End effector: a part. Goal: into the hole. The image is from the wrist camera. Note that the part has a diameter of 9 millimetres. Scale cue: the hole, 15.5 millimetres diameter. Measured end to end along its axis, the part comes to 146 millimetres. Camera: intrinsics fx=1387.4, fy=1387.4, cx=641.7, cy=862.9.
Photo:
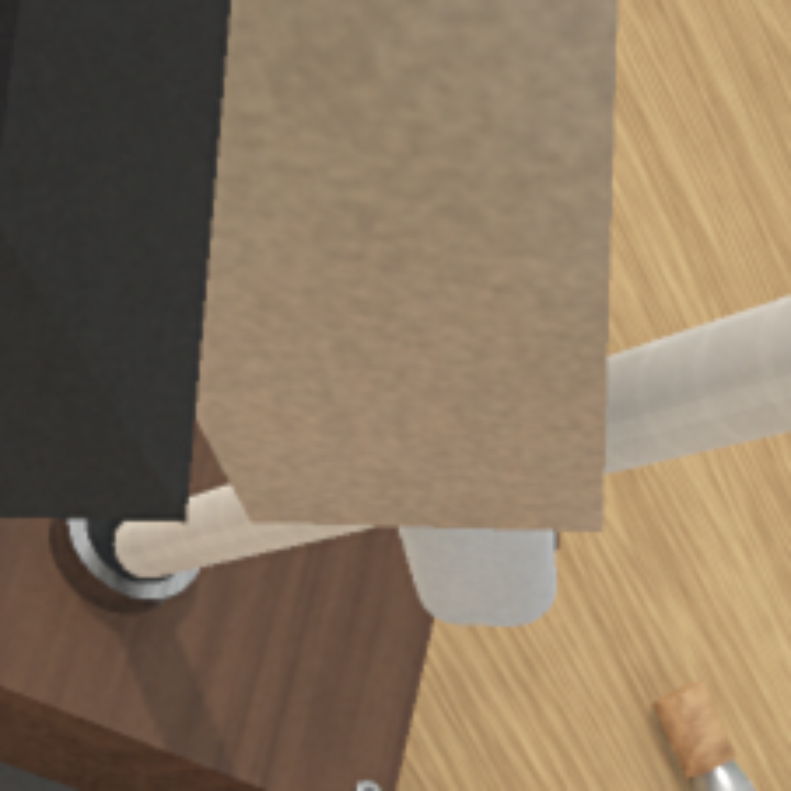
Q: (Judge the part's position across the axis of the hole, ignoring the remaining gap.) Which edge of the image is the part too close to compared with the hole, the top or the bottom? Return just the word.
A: bottom
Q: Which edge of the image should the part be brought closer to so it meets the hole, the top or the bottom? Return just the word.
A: top
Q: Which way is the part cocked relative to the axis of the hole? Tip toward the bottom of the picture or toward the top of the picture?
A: Up
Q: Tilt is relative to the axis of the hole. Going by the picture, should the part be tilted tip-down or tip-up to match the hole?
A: tip-down
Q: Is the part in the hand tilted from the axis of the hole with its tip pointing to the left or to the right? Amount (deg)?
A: 1.2° right
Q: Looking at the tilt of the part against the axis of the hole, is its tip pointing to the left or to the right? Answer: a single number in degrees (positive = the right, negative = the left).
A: 1.2
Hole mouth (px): (138, 532)
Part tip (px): (145, 546)
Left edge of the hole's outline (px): (85, 517)
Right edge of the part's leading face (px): (176, 555)
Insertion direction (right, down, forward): [-0.66, 0.15, 0.74]
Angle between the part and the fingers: 40.0°
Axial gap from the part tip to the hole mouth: 4.8 mm
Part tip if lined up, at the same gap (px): (151, 521)
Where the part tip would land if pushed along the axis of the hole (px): (132, 557)
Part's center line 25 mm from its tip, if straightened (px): (221, 487)
